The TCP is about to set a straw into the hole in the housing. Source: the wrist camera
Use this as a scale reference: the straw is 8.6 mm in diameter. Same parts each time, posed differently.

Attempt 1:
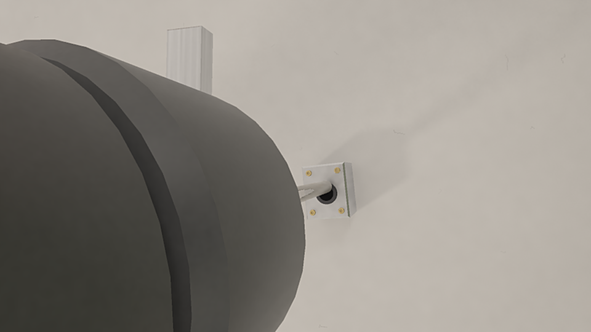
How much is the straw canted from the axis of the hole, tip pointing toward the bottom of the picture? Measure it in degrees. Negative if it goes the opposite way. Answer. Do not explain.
-1

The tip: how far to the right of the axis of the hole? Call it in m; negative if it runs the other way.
0.0004

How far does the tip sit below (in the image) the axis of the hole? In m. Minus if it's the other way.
-0.0052

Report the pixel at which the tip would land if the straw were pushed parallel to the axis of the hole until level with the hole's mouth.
[326, 186]

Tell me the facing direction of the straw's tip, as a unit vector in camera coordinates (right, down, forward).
[0.30, 0.00, 0.96]

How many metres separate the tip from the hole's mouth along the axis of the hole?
Hard to tell when looking along the axis: roughly 0.0000 to 0.0060 m. A side view would settle it.

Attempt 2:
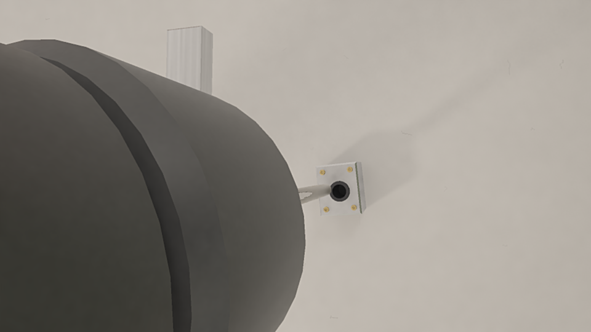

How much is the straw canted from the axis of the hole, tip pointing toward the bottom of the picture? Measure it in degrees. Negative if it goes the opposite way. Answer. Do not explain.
1

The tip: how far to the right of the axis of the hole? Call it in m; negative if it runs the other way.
-0.0070

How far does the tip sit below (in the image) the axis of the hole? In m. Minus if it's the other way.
-0.0024

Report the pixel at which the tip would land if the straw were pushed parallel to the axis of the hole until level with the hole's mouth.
[330, 188]

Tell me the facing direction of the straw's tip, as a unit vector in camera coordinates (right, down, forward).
[0.29, 0.02, 0.96]

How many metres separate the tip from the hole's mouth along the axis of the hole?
Hard to tell when looking along the axis: roughly 0.0000 to 0.0220 m. A side view would settle it.
